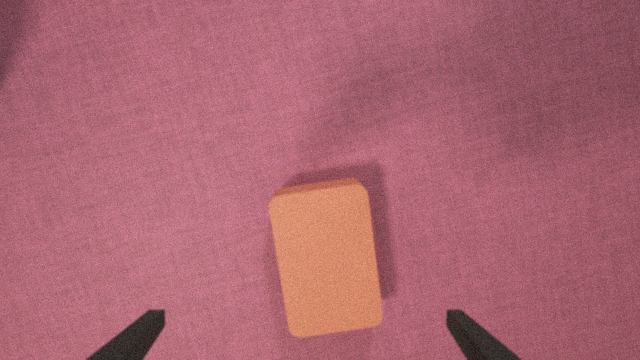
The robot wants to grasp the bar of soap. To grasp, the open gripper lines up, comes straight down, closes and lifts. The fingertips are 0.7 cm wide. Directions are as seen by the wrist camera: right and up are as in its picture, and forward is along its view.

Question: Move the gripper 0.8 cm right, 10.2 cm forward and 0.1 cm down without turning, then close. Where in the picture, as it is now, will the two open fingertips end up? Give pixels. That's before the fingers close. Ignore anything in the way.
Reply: [248, 256] and [403, 257]

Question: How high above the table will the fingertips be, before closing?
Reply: 1.3 cm

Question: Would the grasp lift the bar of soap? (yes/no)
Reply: yes

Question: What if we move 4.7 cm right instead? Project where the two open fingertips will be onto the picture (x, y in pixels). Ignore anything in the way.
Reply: [303, 316] and [581, 316]

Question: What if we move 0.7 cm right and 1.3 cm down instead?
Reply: [184, 355] and [465, 354]

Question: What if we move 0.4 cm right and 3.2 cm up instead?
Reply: [177, 222] and [457, 224]
